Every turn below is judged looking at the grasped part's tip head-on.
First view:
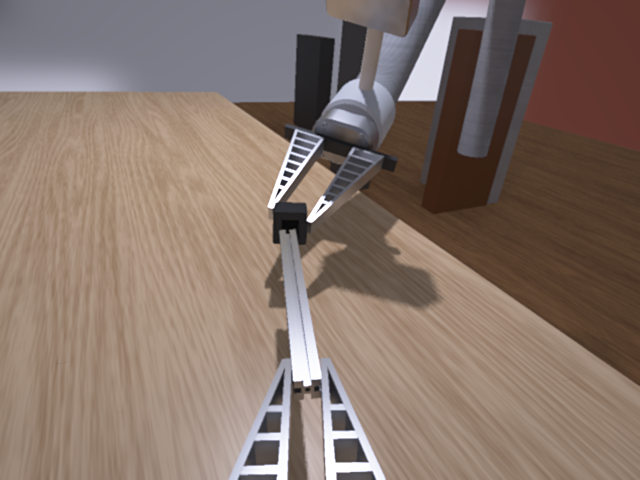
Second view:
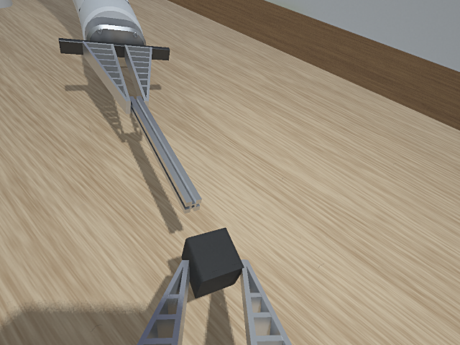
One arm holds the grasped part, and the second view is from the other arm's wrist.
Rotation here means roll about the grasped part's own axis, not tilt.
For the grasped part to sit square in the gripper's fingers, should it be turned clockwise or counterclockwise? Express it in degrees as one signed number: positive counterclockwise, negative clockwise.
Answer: 0
